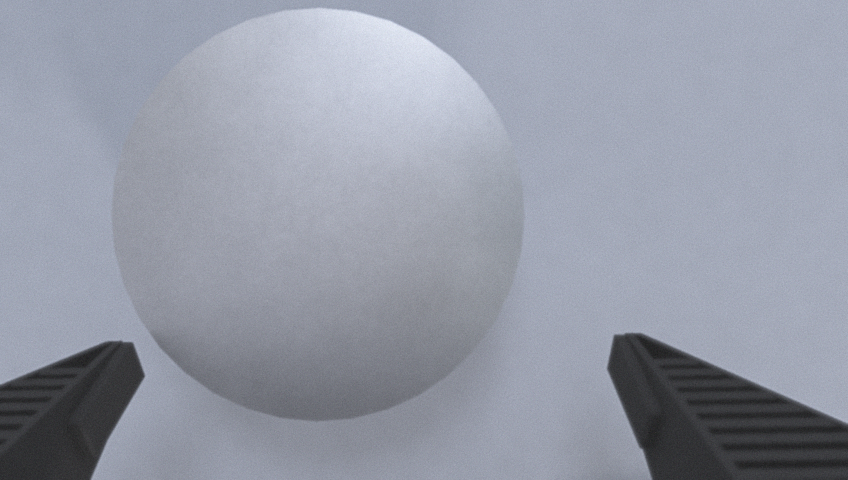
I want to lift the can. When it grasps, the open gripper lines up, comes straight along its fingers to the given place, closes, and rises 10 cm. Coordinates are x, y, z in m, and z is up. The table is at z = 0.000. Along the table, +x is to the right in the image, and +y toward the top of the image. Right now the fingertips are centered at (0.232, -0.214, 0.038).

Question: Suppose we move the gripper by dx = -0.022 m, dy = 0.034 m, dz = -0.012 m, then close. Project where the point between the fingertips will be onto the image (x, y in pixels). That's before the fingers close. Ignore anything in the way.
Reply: (281, 190)

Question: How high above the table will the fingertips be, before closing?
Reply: 0.026 m

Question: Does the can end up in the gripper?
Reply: No.
